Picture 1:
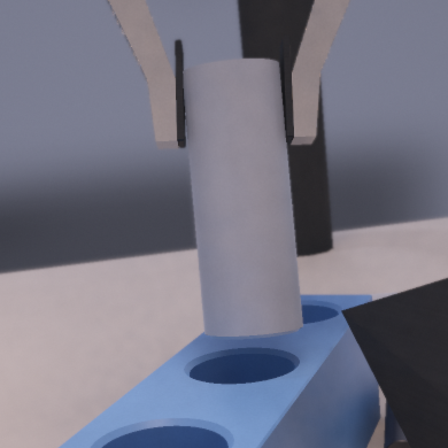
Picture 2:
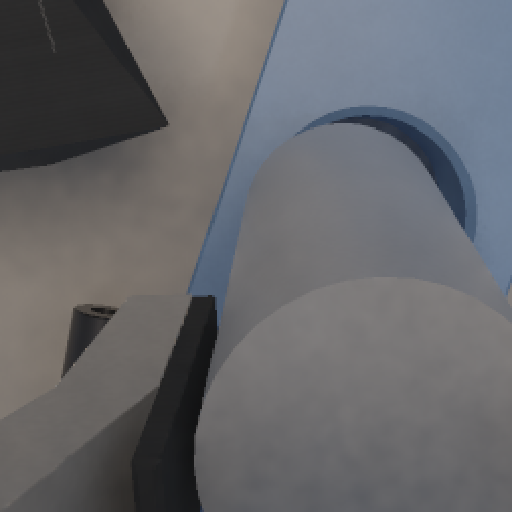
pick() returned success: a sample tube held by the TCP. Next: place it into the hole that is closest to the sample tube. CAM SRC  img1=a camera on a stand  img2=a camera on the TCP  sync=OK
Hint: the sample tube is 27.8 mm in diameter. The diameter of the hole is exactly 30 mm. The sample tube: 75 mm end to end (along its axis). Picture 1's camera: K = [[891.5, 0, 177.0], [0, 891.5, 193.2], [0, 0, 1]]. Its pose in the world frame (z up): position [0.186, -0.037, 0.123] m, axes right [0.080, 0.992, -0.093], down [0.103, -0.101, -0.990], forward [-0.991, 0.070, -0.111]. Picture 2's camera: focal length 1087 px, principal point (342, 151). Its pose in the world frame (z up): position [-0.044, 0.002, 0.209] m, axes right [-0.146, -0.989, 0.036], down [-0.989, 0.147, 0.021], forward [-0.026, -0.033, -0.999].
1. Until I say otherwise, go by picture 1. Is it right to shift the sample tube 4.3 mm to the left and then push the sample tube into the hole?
Not yet. Tilt the sample tube's tail end 9° toward the viewer, pivoting on its leading end. Then make that move, and guide it straight in.
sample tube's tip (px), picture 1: (254, 332)
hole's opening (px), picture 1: (241, 364)
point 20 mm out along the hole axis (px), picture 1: (235, 295)
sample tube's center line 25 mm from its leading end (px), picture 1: (246, 244)
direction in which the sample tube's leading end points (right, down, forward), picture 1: [0.09, 1.00, -0.04]
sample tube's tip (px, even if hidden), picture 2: (342, 218)
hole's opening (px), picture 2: (368, 215)
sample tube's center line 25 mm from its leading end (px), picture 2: (350, 268)
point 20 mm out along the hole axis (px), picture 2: (377, 227)
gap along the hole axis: 9.0 mm
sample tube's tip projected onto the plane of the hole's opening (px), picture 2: (339, 214)
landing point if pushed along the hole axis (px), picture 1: (256, 363)
